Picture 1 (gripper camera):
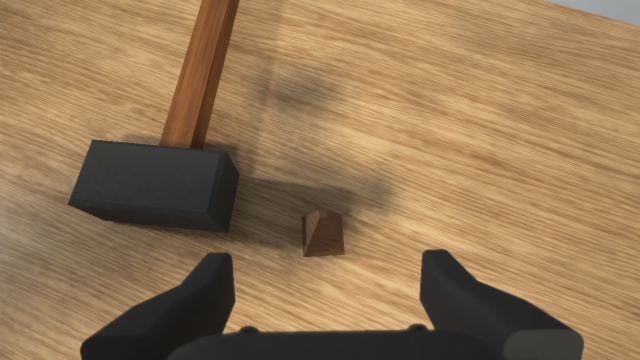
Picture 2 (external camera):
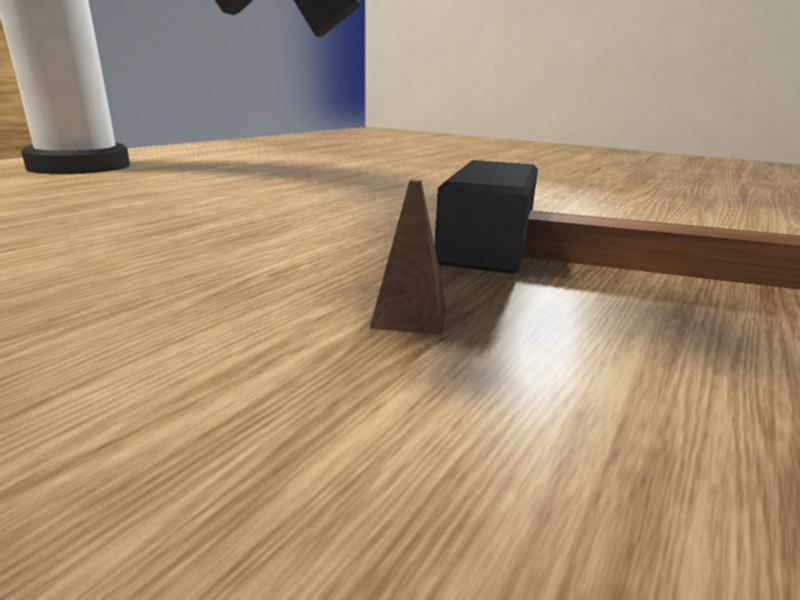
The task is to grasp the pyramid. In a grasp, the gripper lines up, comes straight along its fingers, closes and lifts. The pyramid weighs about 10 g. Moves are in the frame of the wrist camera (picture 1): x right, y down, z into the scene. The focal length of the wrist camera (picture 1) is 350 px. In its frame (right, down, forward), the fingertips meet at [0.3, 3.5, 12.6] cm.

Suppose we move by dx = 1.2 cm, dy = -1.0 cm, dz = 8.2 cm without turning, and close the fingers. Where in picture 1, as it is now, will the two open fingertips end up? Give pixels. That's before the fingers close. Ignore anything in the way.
[288, 223] and [401, 221]

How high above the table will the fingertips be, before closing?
3.8 cm

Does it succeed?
Yes.

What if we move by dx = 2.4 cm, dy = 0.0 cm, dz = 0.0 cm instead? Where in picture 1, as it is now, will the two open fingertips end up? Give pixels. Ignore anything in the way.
[300, 279] and [487, 277]

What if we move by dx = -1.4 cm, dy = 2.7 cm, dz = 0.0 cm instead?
[194, 354] and [381, 351]

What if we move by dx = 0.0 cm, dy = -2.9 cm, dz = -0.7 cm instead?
[229, 199] and [426, 197]

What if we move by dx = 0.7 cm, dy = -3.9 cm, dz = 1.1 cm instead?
[259, 172] and [430, 169]

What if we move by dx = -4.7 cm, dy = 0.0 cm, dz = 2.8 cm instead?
[140, 261] and [294, 259]

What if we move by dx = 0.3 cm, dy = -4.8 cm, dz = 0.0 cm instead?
[242, 145] and [429, 142]

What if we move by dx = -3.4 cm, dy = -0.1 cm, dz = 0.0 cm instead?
[140, 276] and [326, 273]

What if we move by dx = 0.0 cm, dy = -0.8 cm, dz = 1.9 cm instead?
[244, 247] and [407, 244]
